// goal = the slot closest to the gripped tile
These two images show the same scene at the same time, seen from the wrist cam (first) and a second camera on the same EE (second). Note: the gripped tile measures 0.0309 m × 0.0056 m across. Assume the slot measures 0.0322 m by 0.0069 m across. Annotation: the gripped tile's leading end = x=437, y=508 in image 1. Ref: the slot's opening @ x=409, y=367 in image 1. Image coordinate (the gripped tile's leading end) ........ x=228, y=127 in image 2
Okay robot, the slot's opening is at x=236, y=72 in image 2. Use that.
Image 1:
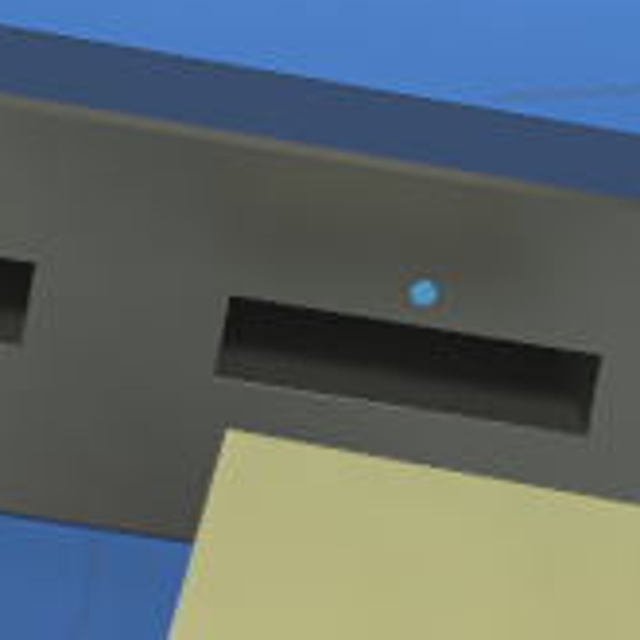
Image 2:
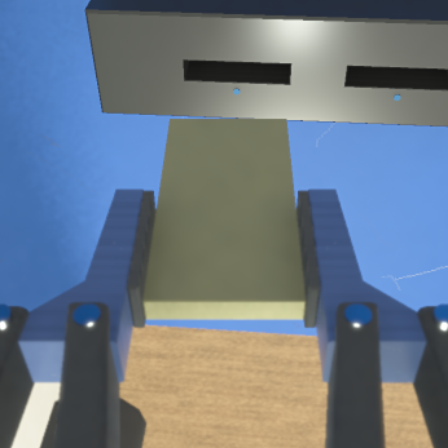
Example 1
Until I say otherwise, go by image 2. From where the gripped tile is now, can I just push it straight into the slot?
No. Tilt the gripped tile's back end 4 degrees left, pivoting on its tip. Then guide it straight in.
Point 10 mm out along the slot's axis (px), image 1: x=417, y=411
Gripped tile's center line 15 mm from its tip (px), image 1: x=438, y=610
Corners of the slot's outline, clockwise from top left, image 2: x=182, y=60, x=291, y=63, x=289, y=84, x=184, y=80
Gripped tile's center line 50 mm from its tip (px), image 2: x=225, y=260
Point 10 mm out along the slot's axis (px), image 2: x=234, y=89
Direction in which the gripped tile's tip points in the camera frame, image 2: [0.00, -0.66, 0.75]
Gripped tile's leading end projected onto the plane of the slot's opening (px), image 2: x=236, y=73
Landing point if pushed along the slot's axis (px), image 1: x=411, y=363
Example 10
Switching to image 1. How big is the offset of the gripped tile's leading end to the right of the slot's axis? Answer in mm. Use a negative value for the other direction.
0
